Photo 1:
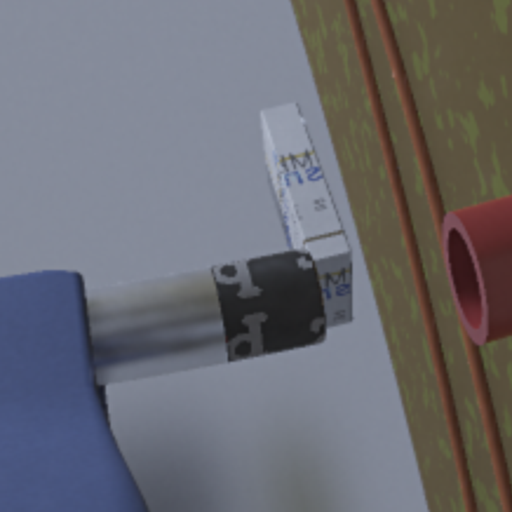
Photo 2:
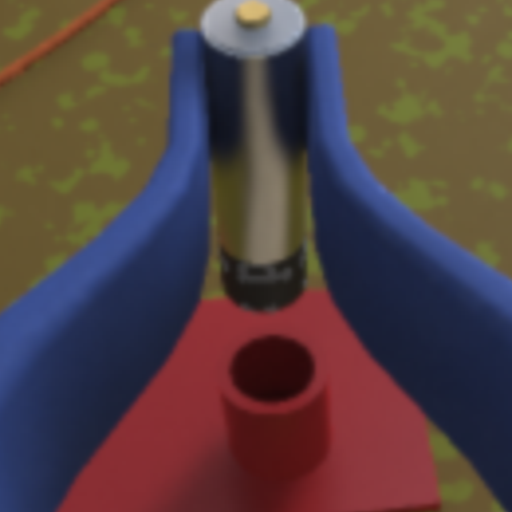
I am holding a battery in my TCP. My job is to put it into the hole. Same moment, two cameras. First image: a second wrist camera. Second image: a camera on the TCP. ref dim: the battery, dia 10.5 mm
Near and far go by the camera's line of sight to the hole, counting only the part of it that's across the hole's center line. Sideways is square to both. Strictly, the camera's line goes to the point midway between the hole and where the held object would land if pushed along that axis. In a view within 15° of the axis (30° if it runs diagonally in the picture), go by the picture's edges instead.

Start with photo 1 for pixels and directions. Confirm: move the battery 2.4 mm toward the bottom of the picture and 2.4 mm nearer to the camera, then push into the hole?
Yes. It's already straight, so go ahead.
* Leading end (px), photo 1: [316, 294]
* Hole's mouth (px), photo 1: [464, 278]
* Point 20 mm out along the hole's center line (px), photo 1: [281, 326]
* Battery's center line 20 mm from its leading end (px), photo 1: [130, 331]
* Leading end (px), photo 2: [264, 282]
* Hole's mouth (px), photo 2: [272, 368]
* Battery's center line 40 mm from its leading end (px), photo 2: [254, 49]
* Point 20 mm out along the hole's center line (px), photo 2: [262, 281]
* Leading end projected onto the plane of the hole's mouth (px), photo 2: [271, 348]
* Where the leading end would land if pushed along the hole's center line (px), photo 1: [454, 258]

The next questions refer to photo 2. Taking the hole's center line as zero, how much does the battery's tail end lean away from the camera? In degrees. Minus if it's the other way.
0.0

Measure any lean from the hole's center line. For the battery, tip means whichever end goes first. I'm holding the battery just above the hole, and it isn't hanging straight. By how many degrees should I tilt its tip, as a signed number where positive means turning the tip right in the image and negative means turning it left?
2.2°

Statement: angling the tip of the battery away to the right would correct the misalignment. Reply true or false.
true
